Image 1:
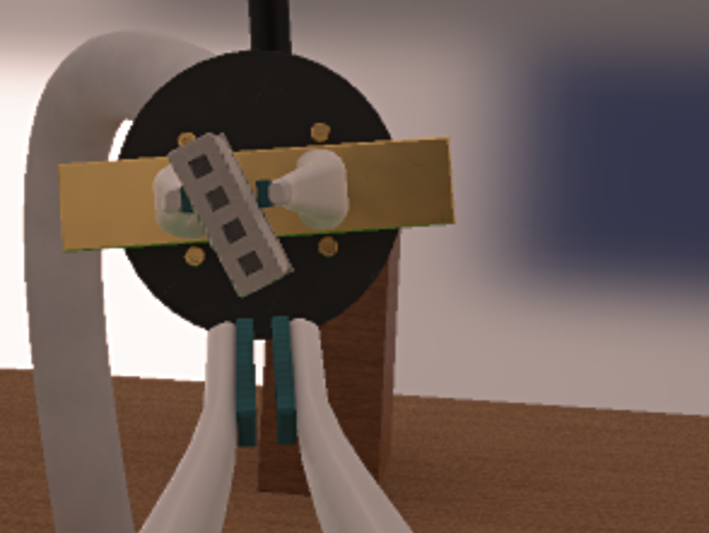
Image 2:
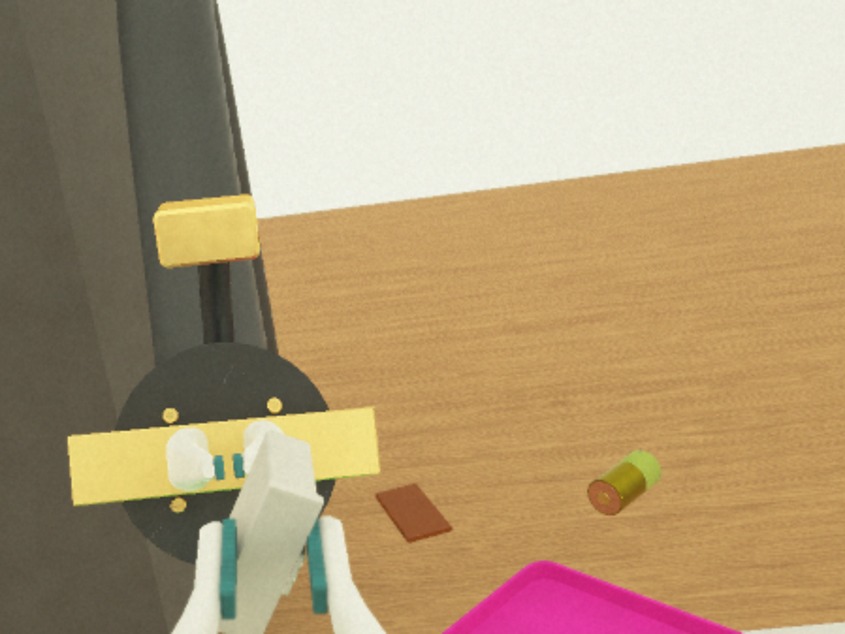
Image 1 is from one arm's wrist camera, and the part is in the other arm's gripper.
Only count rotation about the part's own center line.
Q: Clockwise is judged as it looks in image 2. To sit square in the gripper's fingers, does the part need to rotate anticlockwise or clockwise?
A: Anticlockwise
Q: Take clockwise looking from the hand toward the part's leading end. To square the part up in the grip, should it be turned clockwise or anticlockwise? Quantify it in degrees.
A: 23° anticlockwise
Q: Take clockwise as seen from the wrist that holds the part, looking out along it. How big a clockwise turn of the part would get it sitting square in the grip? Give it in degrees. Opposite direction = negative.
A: -23
